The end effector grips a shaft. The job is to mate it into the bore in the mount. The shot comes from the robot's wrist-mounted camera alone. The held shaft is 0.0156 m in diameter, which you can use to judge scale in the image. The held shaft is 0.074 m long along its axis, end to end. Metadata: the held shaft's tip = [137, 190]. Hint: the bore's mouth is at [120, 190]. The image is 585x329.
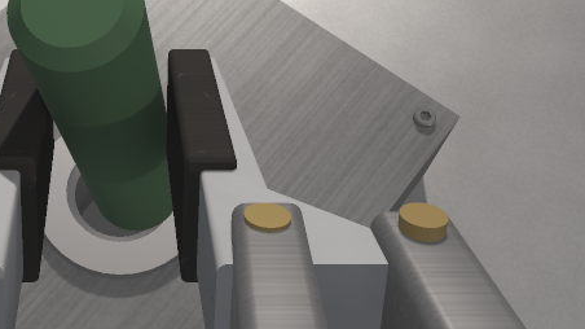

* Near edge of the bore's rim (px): [118, 233]
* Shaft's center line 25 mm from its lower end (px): [122, 145]
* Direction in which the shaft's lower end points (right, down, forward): [0.13, 0.43, 0.89]
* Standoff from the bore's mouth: 15 mm
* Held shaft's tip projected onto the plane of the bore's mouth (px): [136, 223]
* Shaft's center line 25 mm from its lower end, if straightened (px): [140, 124]
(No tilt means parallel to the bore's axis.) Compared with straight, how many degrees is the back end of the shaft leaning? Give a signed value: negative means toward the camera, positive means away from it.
-8.3°
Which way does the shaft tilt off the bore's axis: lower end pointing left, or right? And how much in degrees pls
Right, 6.6°
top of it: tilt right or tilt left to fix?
right
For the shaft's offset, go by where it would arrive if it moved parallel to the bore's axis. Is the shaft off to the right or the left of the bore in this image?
The right
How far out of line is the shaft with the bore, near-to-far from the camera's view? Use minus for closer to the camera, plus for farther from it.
-7 mm
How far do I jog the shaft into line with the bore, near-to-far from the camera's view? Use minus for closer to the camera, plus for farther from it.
+7 mm
